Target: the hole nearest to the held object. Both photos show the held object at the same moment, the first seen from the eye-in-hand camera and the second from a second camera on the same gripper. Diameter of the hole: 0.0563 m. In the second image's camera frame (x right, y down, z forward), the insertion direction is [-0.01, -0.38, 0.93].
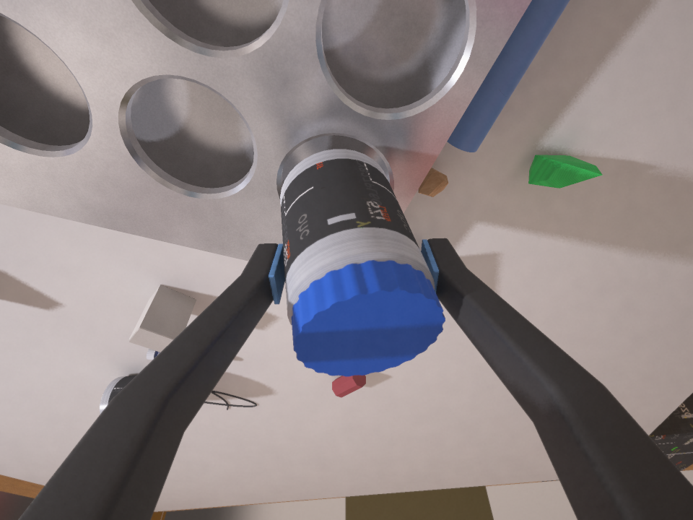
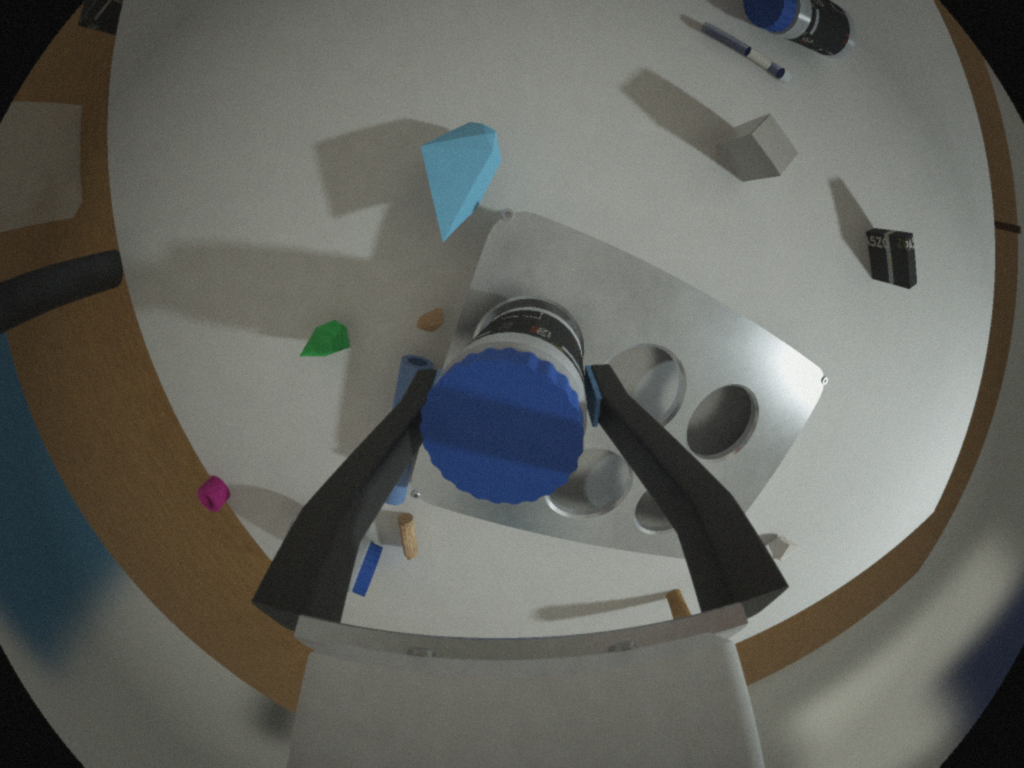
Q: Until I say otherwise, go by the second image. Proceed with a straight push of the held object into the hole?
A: No. Tilt the held object's back end 9° right and 2° to the far side, pivoting on its leading end. Shift the held object 1.0 mm to the near side. Then slide it straight in.
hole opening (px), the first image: (335, 189)
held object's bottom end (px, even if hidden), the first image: (335, 197)
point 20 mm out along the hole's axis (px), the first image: (335, 213)
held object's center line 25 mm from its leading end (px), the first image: (343, 229)
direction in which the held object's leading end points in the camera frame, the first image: [-0.18, -0.70, 0.69]
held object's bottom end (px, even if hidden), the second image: (529, 358)
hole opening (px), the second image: (528, 351)
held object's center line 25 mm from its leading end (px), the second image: (522, 375)
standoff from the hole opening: 8.5 mm
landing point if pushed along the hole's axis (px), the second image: (528, 353)
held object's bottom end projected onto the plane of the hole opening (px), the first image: (335, 187)
